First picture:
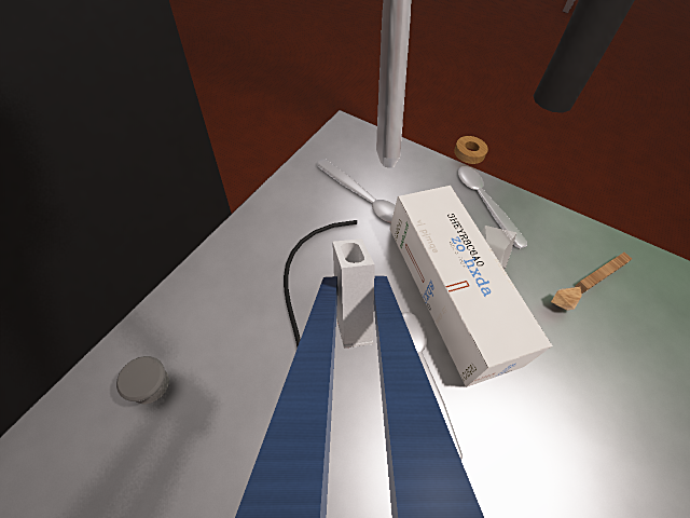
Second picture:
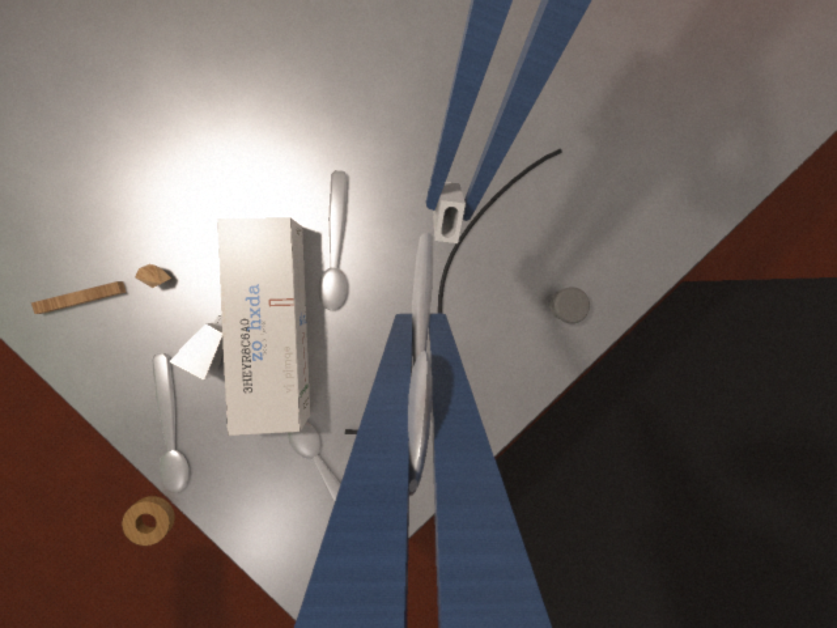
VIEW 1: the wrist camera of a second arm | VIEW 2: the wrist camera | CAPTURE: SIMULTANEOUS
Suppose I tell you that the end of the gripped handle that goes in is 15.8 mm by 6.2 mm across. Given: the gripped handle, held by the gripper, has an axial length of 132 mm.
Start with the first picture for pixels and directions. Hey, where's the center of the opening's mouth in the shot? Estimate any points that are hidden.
[352, 252]
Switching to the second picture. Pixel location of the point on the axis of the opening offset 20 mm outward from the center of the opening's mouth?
[452, 236]
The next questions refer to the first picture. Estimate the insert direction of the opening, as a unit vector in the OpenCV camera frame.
[0.01, 0.88, 0.48]
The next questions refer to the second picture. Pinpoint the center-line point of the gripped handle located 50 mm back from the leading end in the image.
[422, 298]
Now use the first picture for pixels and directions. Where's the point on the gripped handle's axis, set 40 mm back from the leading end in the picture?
[394, 34]
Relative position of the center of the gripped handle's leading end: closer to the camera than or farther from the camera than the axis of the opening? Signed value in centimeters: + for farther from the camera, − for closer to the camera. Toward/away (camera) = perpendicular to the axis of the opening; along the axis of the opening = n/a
+0.4
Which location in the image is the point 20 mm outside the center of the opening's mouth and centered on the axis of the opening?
[351, 203]
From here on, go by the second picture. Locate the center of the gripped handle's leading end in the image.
[424, 246]
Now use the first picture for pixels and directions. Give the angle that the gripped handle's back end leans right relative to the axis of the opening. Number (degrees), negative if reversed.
+1.6
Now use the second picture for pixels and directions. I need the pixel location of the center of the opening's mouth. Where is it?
[449, 222]
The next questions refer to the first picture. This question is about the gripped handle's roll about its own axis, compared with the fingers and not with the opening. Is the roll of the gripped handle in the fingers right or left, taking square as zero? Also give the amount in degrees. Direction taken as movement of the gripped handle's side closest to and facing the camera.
left, 10.5 degrees
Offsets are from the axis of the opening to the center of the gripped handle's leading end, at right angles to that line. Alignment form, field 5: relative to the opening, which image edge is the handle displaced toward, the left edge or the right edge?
Right edge
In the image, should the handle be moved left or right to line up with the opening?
Left
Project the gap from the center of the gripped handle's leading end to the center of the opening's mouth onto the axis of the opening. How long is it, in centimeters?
3.3 cm
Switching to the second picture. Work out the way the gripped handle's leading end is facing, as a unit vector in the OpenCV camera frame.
[0.01, -0.50, 0.87]
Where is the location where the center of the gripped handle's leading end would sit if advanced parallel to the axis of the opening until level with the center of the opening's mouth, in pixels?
[424, 221]
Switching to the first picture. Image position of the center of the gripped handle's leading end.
[387, 164]
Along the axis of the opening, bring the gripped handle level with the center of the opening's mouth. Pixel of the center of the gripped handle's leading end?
[384, 247]
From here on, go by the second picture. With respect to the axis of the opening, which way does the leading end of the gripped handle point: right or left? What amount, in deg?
right, 1.6 degrees
